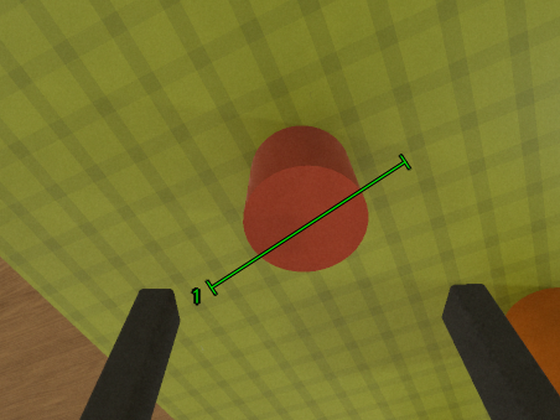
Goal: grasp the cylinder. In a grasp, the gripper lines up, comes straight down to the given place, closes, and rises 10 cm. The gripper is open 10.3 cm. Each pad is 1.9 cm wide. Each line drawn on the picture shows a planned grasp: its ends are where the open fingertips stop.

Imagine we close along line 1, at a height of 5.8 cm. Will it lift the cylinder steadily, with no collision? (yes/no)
no
